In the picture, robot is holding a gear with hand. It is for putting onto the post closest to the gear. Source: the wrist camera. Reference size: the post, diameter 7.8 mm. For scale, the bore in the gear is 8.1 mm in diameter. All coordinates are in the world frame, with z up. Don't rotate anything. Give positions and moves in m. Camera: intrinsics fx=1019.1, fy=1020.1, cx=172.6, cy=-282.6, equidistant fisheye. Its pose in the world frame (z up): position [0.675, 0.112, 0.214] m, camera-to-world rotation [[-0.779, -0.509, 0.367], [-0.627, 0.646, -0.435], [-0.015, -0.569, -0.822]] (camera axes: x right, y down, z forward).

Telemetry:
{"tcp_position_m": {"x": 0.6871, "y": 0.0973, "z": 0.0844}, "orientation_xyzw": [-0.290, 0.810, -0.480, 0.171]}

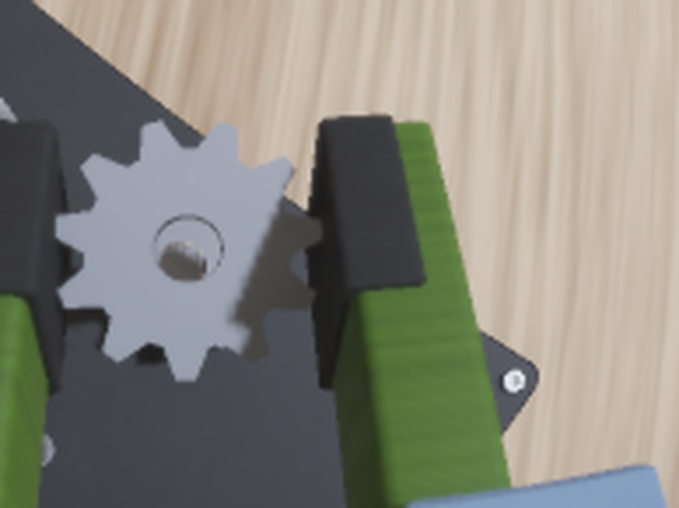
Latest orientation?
[-0.290, 0.810, -0.480, 0.171]

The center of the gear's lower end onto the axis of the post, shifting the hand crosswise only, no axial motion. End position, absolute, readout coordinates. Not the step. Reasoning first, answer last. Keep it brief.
Now at {"x": 0.6871, "y": 0.0973, "z": 0.0844}
Move by {"x": 0.0011, "y": 0.0004, "z": 0.0000}
x: 0.6871 + 0.0011 = 0.6882
y: 0.0973 + 0.0004 = 0.0977
z: 0.0844 + 0.0000 = 0.0844
Final answer: {"x": 0.6882, "y": 0.0977, "z": 0.0844}
